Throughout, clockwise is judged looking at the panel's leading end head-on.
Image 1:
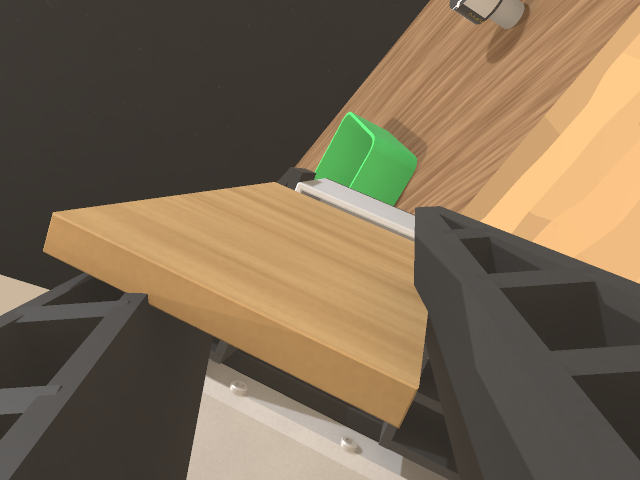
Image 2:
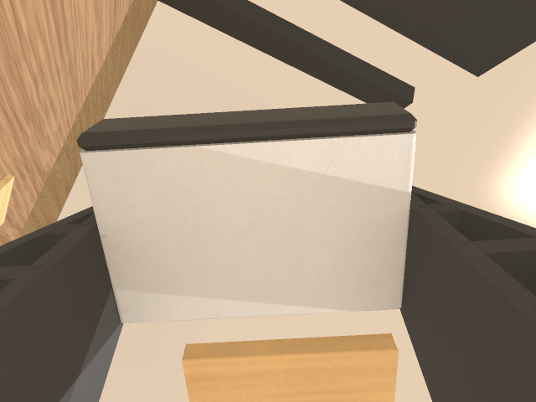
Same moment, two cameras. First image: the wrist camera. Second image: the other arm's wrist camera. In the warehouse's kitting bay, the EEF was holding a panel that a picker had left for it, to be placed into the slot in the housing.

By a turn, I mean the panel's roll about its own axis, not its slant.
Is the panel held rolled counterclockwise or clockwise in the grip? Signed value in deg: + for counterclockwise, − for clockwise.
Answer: 26
